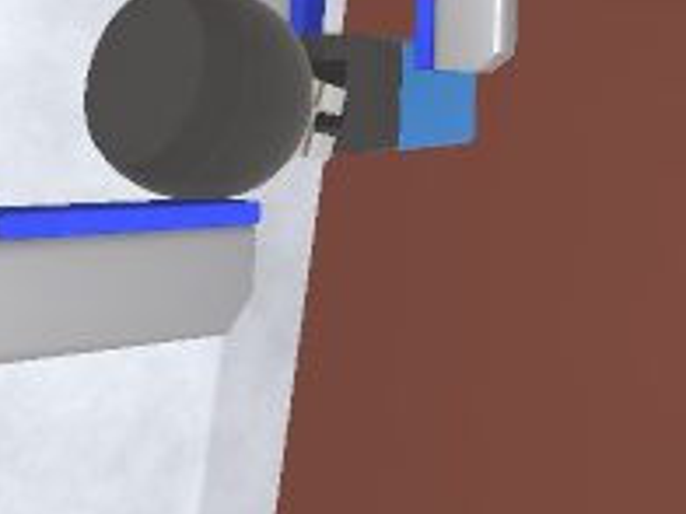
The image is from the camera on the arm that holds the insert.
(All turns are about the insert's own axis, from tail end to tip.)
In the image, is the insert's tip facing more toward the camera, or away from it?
Away
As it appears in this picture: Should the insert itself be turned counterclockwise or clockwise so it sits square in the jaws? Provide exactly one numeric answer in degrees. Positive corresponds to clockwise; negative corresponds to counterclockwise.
-9
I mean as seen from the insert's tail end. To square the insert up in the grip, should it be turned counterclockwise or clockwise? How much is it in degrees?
9 deg counterclockwise
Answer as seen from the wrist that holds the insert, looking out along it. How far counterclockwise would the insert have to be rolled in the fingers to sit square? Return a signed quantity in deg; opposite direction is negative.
9
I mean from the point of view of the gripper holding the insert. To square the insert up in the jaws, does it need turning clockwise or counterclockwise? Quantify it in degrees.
9 deg counterclockwise
